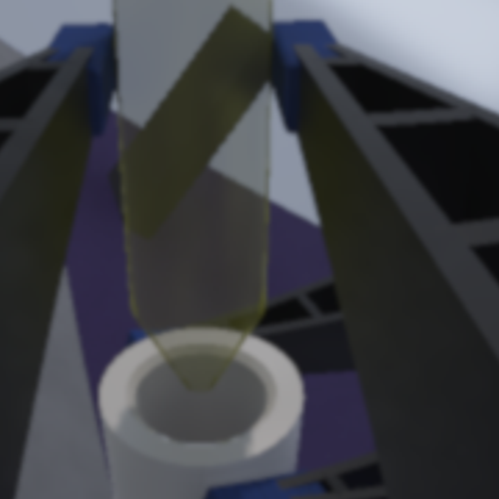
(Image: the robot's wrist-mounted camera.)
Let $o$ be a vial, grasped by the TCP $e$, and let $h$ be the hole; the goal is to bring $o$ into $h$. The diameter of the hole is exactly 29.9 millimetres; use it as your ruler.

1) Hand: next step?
Shift the vial 3 mm nearer to the camera. Then push it straight in.

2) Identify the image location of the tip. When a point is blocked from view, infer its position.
(199, 382)

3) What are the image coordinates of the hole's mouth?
(201, 390)

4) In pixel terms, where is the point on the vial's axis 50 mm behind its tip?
(196, 202)

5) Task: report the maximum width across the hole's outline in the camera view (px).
133 px

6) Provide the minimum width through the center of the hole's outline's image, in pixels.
90 px

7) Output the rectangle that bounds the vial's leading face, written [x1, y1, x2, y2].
[184, 371, 215, 392]

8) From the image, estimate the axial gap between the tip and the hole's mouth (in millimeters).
0 mm

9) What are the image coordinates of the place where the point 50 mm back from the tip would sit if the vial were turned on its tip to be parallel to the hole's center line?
(196, 202)

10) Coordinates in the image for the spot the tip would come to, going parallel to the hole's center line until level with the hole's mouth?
(199, 382)
